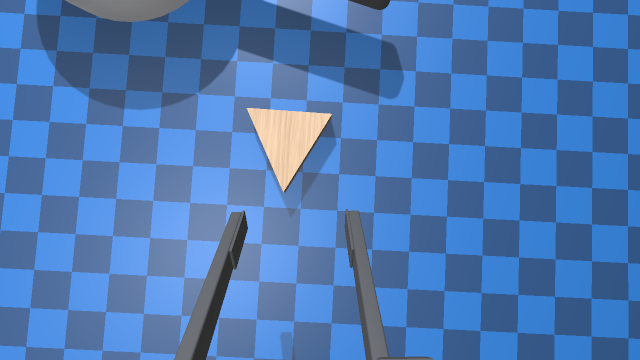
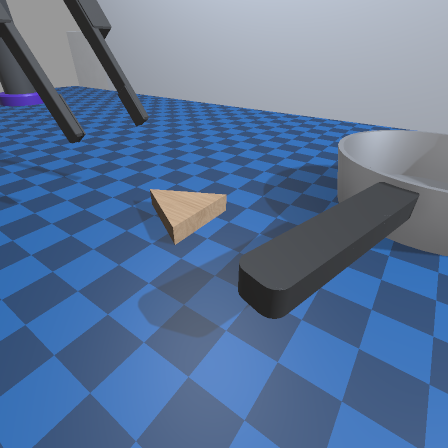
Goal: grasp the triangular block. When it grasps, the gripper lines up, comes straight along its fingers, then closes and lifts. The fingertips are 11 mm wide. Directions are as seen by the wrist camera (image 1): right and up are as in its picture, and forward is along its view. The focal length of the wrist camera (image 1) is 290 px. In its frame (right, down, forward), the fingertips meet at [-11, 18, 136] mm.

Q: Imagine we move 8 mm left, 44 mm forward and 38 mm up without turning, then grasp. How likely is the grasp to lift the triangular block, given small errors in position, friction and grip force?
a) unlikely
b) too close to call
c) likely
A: a

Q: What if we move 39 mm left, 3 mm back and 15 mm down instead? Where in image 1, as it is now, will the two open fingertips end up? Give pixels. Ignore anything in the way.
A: [159, 253] and [260, 252]

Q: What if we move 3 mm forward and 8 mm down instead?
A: [248, 235] and [344, 233]
